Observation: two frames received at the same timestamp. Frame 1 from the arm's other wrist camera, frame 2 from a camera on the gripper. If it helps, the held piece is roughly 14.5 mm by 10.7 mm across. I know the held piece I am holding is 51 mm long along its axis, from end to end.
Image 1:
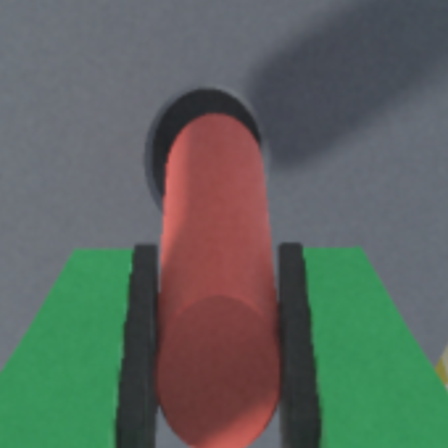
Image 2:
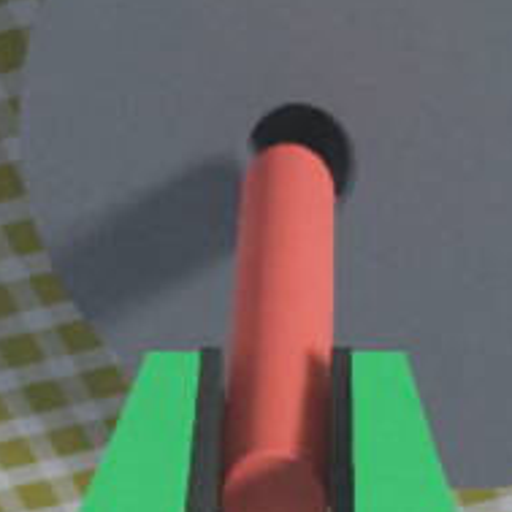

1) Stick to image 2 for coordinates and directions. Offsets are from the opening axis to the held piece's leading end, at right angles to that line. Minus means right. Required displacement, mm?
-1 mm
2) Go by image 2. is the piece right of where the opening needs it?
no
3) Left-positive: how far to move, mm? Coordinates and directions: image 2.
-1 mm
